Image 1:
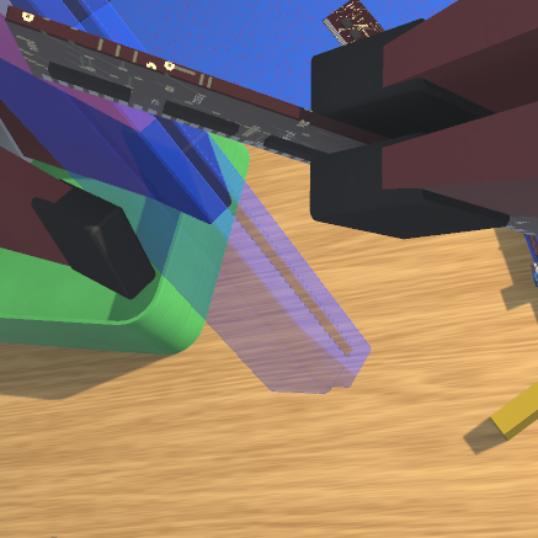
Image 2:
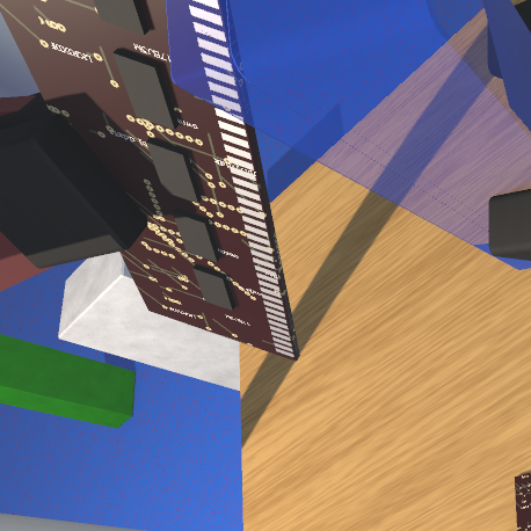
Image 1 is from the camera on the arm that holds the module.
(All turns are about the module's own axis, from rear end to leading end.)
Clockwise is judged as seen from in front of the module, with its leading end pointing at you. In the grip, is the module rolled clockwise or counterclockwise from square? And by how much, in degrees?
Counterclockwise, 12 deg

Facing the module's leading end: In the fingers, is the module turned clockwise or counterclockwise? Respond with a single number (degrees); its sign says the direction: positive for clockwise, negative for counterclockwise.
-12

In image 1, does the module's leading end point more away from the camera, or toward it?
Away

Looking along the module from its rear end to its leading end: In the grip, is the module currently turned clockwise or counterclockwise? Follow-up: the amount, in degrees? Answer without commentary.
Clockwise, 12 deg

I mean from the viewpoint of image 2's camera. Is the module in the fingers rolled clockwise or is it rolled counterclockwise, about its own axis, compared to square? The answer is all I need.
Counterclockwise
